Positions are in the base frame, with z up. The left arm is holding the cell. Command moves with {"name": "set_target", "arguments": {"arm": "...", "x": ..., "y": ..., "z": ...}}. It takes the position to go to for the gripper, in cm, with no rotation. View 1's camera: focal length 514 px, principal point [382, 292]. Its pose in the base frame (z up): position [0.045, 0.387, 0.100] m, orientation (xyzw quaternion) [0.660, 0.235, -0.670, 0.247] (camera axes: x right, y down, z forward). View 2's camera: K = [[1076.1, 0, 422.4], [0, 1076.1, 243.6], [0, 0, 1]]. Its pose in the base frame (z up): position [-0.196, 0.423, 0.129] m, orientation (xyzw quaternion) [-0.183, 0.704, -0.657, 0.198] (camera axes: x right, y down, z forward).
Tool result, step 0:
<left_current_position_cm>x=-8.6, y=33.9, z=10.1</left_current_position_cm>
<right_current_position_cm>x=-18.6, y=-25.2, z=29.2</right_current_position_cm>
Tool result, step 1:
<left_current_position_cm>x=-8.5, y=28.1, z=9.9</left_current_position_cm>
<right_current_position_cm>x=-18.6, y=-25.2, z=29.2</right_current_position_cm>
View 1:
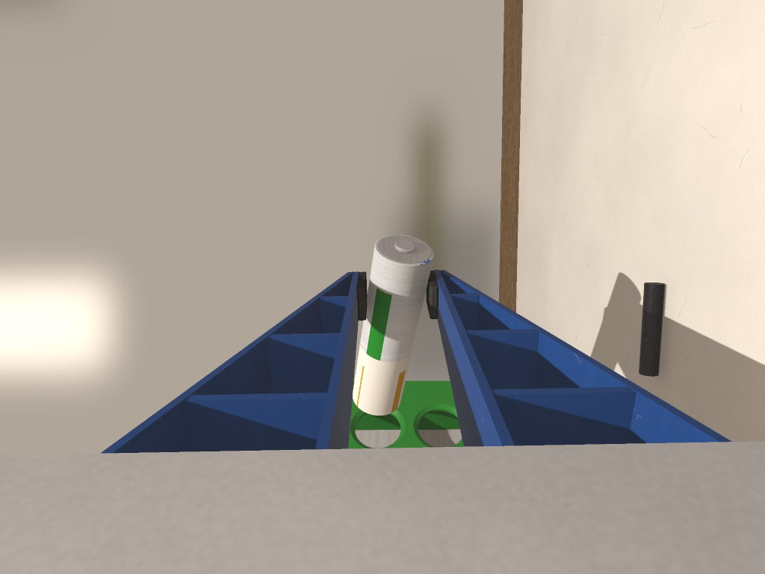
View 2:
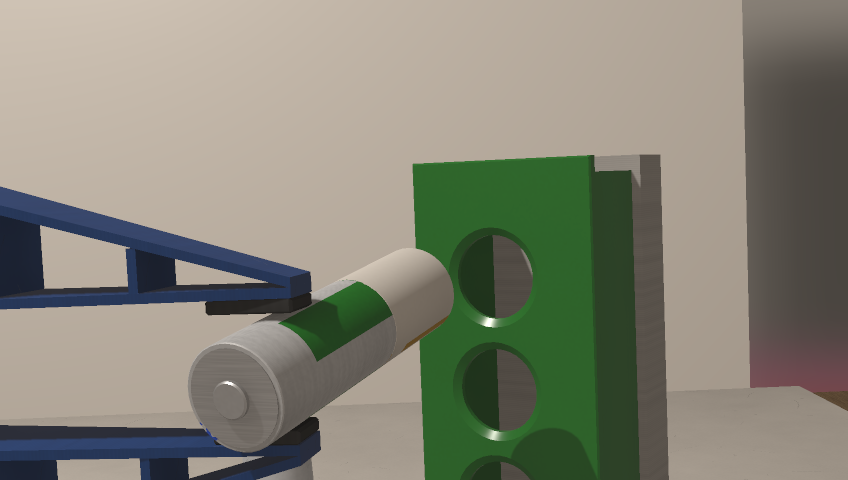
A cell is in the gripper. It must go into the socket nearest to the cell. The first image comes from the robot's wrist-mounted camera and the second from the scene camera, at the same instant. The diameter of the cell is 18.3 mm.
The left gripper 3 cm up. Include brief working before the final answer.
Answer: Now at x=-8.5, y=28.1, z=9.9
Move by x=0.0, y=0.0, z=3.0
x: -8.5 + 0.0 = -8.5
y: 28.1 + 0.0 = 28.1
z: 9.9 + 3.0 = 12.9
Answer: {"name": "set_target", "arguments": {"arm": "left", "x": -8.5, "y": 28.1, "z": 12.9}}
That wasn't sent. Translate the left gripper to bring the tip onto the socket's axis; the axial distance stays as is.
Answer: {"name": "set_target", "arguments": {"arm": "left", "x": -9.0, "y": 28.1, "z": 9.9}}
